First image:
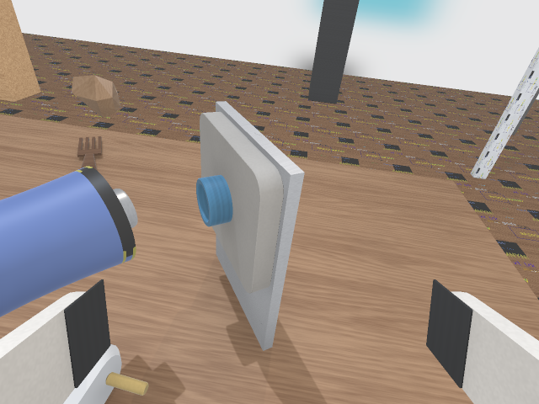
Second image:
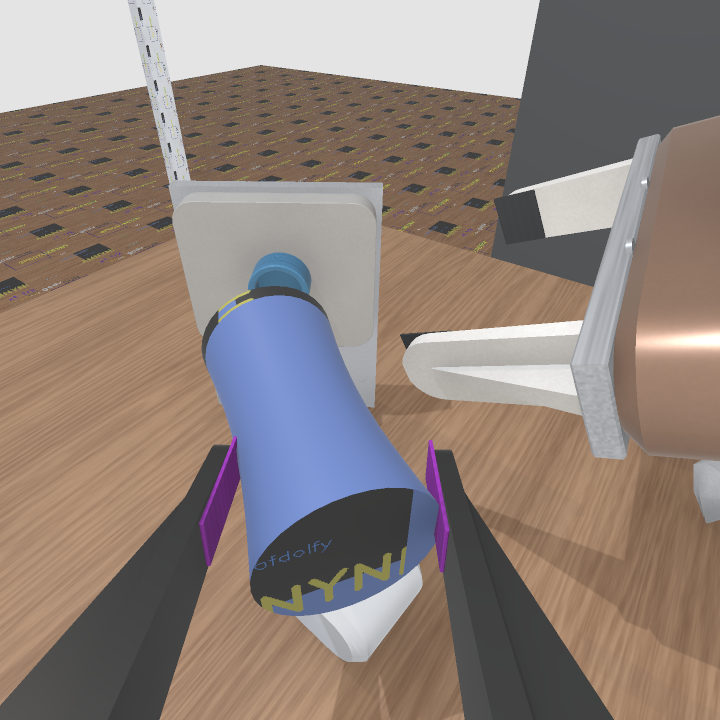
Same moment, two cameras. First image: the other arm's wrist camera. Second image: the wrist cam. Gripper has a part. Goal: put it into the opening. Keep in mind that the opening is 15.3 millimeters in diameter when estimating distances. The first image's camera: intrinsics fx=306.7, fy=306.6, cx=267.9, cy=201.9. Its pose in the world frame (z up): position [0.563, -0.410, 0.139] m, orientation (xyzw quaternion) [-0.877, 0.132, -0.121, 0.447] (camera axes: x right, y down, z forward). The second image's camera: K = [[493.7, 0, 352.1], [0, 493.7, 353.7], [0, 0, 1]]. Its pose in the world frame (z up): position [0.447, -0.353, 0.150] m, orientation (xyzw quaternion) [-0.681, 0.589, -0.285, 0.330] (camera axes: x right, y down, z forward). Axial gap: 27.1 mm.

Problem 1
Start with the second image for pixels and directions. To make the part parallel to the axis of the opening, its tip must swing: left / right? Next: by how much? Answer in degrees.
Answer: Right, 20°
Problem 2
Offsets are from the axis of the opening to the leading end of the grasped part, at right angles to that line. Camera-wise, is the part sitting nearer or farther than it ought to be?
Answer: nearer
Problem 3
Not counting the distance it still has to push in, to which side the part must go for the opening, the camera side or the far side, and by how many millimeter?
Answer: To the far side, 4.5 mm.
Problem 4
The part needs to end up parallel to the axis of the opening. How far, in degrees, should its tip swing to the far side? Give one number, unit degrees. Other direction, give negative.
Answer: -8
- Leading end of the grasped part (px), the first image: x=126, y=207
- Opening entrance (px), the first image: x=202, y=202
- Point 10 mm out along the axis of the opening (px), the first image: x=177, y=207
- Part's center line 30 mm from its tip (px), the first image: x=25, y=247
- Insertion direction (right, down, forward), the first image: [0.89, -0.19, 0.41]
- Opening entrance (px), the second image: x=278, y=292
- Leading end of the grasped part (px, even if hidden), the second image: x=263, y=330
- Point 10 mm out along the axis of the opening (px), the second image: x=273, y=310
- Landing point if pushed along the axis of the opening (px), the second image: x=278, y=280
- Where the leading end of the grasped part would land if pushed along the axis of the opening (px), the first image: x=202, y=193
